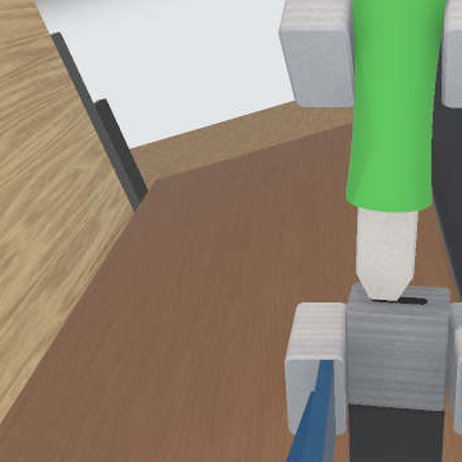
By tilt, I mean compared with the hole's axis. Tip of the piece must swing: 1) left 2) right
2

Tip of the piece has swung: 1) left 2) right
1

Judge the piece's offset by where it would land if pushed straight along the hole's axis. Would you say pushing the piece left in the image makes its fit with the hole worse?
Yes

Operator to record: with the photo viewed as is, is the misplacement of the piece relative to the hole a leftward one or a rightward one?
Leftward

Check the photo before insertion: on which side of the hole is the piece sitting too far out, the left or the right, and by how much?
The left, 2.9 mm

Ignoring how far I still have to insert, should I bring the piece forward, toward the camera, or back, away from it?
I should bring it back.

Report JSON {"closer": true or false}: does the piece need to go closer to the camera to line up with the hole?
{"closer": false}
